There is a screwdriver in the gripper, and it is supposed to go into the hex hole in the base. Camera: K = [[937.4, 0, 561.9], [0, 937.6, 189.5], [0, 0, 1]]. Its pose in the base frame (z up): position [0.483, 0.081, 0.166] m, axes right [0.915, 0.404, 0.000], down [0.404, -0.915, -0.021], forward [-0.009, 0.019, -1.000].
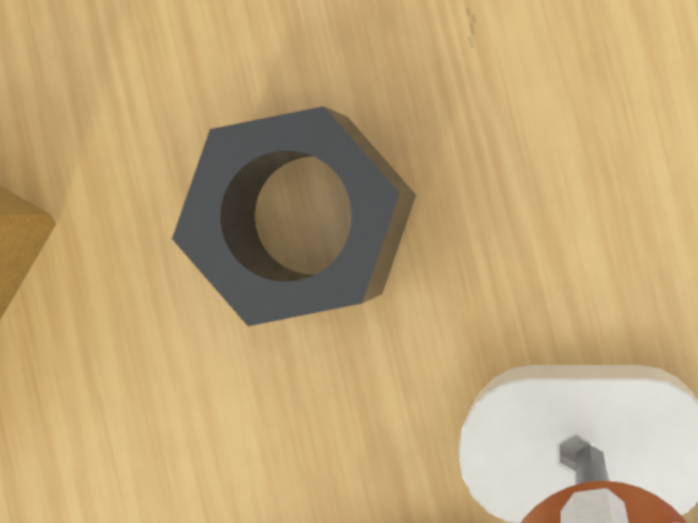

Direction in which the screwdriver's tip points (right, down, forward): [0.00, 0.02, 1.00]
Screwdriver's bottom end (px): (589, 459)
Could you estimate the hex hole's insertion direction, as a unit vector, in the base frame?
[0.00, 0.00, -1.00]
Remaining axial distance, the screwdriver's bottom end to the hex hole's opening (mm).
Unclear when looking along the axis: probably 0 to 12 mm. A side view would help.
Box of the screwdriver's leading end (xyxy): [576, 444, 603, 474]
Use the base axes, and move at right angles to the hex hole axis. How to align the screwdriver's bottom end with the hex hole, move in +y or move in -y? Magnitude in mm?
-y, 1.0 mm
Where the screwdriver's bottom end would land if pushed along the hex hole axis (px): (589, 453)
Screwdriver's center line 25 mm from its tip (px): (595, 509)
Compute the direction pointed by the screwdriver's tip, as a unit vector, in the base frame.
[0.00, 0.00, -1.00]
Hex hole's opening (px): (575, 454)
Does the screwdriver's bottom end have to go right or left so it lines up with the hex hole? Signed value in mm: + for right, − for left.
-2.3
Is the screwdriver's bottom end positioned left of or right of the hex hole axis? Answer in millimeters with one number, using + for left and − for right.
-2.3
